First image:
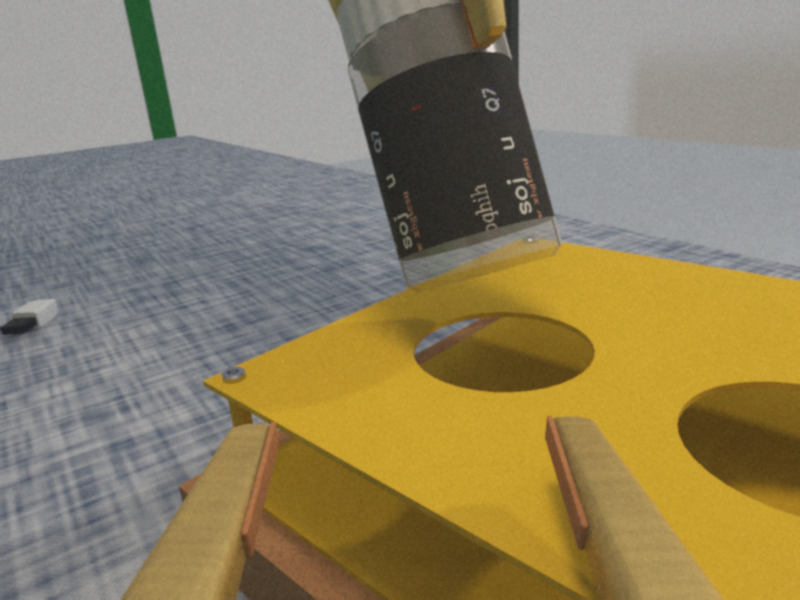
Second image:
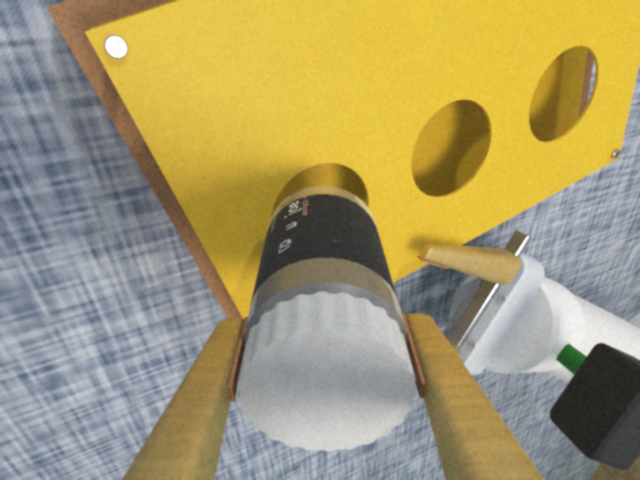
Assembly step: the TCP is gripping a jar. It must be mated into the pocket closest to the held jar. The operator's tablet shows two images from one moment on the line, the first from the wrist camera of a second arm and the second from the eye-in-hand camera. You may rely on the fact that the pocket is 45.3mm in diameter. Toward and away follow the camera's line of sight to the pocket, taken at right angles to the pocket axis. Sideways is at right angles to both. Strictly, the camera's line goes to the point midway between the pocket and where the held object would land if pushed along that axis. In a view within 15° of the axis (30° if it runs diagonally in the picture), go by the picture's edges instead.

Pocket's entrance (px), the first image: (501, 347)
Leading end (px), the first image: (485, 274)
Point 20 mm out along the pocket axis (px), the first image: (500, 273)
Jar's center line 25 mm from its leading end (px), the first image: (459, 180)
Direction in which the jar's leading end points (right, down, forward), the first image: [0.26, 0.97, 0.00]
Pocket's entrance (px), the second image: (322, 215)
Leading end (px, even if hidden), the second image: (322, 234)
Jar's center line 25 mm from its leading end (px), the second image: (323, 271)
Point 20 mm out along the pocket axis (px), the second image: (344, 236)
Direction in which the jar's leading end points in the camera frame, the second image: [0.00, -0.49, 0.87]
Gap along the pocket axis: 17 mm
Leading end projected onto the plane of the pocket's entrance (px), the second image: (304, 215)
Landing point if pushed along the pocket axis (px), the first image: (486, 335)
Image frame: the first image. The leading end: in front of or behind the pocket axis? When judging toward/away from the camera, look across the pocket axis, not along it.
Behind
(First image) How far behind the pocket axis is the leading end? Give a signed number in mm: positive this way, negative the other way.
7
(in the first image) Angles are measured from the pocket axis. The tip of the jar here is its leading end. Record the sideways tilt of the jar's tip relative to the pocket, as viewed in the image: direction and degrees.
Right, 14°
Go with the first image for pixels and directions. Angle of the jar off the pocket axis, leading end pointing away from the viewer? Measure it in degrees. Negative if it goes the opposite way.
-20
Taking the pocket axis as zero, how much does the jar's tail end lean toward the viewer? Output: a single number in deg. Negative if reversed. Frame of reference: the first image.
-20
